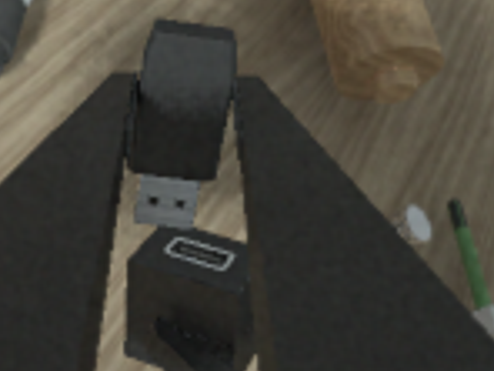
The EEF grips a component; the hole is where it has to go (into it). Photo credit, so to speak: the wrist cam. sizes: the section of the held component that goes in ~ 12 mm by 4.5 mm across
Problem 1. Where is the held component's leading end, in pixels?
(162, 220)

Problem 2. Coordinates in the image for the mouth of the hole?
(199, 253)

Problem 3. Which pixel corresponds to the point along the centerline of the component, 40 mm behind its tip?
(193, 38)

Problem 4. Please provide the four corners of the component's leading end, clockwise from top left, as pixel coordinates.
(133, 210), (191, 218), (192, 230), (132, 223)

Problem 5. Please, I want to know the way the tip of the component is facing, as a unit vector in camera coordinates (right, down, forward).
[-0.16, 0.93, 0.32]

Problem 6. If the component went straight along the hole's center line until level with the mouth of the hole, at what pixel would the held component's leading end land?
(159, 276)

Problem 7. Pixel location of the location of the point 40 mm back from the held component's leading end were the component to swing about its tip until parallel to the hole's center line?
(170, 35)

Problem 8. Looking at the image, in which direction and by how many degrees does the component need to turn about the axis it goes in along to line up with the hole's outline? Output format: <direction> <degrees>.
clockwise 26

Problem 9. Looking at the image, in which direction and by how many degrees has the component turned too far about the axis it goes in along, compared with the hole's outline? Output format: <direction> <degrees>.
counterclockwise 26

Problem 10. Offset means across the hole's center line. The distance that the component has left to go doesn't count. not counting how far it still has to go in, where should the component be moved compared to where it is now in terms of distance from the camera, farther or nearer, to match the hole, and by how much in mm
farther, 8.9 mm

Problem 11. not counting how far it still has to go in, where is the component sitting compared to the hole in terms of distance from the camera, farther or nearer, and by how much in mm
nearer, 8.9 mm

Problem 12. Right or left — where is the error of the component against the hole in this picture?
Left

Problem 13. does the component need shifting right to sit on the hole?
yes

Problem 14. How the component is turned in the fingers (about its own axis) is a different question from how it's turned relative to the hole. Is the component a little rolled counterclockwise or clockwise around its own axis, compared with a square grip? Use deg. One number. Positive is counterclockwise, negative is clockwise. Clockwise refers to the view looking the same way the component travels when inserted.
2

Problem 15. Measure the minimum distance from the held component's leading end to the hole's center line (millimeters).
12.0 mm
